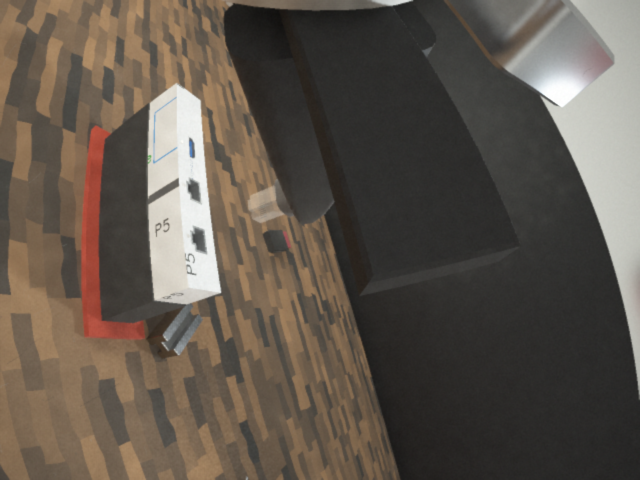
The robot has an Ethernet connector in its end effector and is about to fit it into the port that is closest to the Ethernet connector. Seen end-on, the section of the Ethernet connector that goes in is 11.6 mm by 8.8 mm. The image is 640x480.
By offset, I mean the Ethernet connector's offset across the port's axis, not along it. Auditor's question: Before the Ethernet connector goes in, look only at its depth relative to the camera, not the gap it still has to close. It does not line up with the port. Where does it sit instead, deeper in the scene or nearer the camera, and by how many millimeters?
Nearer the camera, 2 mm

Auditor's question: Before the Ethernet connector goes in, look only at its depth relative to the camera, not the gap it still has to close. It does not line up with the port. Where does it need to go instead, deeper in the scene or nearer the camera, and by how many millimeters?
Deeper in the scene, 2 mm

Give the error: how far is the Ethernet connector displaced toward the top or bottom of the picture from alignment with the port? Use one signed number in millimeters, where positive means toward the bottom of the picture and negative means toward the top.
-2 mm

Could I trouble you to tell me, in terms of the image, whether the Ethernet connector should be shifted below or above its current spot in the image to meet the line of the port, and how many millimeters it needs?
Below, 2 mm

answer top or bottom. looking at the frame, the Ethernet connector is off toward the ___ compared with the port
top
